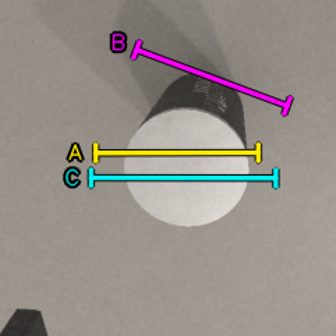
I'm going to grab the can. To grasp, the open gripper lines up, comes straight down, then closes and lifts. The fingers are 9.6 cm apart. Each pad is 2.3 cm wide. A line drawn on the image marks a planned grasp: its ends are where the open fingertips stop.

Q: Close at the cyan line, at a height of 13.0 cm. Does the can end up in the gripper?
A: No
